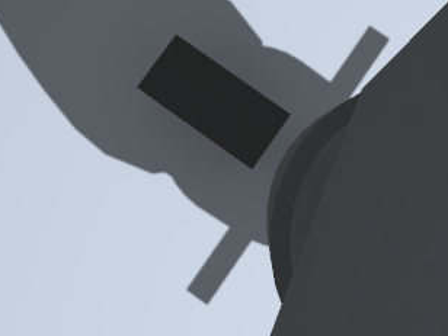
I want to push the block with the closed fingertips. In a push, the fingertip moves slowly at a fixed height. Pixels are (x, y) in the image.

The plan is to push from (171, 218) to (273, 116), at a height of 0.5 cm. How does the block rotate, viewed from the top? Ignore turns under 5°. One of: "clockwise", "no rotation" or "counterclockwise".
counterclockwise
